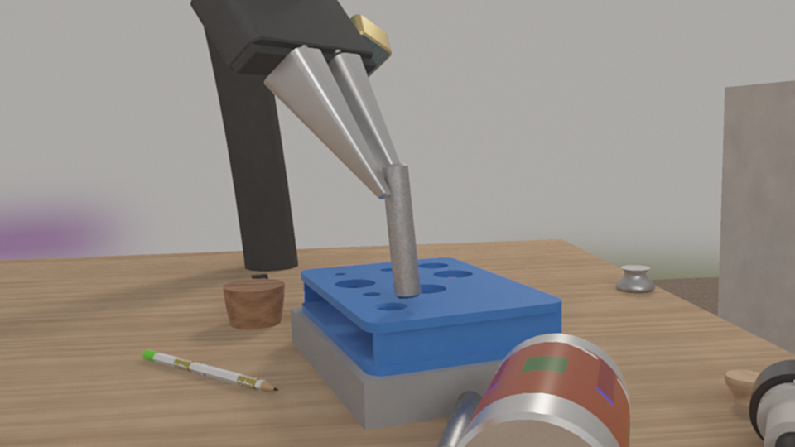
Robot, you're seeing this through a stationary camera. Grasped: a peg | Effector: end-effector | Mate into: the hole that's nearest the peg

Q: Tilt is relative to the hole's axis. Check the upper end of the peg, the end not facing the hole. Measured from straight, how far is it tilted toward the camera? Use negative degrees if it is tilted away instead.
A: -3°
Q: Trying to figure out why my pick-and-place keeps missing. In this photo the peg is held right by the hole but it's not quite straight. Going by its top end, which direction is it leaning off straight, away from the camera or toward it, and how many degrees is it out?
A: Away from the camera, 3°
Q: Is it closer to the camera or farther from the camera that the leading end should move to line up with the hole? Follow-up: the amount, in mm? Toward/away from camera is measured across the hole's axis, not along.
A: Can't tell exactly from this view: probably between 4.0 mm farther and 15.0 mm farther. I'd look again from closer, or from another side.
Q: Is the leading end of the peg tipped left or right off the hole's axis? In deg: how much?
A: Right, 5°
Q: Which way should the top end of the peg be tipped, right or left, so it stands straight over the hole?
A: It should be tipped right.
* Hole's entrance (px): (390, 306)
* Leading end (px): (408, 296)
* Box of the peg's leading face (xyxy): [398, 294, 418, 298]
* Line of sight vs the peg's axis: 80°
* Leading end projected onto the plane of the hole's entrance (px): (408, 308)
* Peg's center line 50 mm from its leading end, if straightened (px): (406, 211)
